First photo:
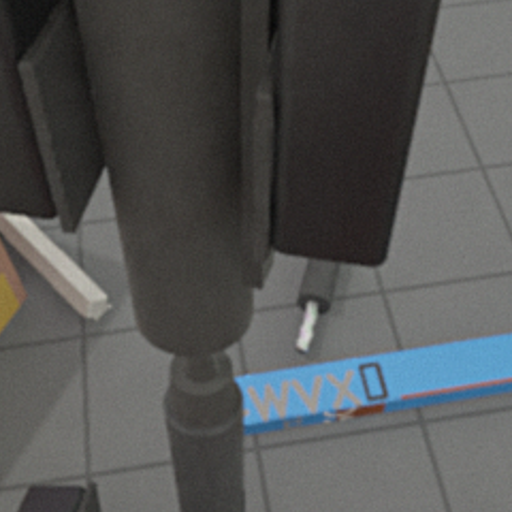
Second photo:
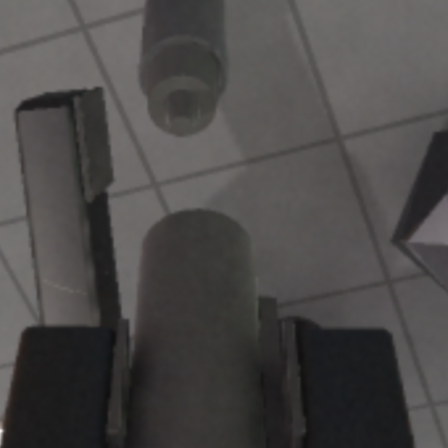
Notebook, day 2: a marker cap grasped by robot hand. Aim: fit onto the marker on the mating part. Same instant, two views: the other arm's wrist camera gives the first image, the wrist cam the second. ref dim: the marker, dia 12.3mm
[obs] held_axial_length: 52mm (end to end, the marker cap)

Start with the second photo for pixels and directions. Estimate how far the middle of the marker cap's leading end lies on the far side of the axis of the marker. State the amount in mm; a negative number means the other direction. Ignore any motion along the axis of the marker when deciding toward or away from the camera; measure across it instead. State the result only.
+9.2
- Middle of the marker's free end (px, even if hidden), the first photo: [199, 346]
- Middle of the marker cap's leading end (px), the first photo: [194, 310]
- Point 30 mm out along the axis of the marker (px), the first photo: [188, 212]
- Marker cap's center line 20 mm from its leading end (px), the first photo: [185, 201]
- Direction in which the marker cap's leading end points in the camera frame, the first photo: [-0.03, 0.58, 0.81]
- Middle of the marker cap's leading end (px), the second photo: [197, 255]
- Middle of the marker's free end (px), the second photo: [181, 126]
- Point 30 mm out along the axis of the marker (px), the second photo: [177, 239]
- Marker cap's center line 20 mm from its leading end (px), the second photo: [196, 346]
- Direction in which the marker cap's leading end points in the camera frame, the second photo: [0.03, -0.51, 0.86]
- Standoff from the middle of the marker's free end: 20.8 mm
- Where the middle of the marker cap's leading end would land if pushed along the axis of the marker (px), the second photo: [198, 177]
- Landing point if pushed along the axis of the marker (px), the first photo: [201, 393]
